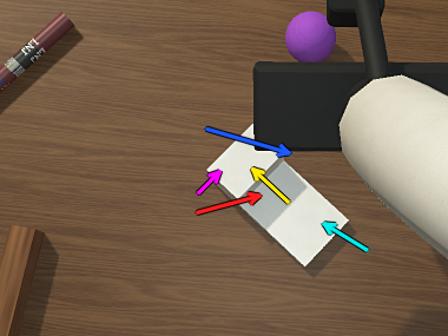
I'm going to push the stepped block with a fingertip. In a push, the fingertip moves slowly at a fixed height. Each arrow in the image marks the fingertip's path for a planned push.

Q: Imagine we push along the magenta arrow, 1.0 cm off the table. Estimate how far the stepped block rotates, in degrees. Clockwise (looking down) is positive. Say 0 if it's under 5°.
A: 12
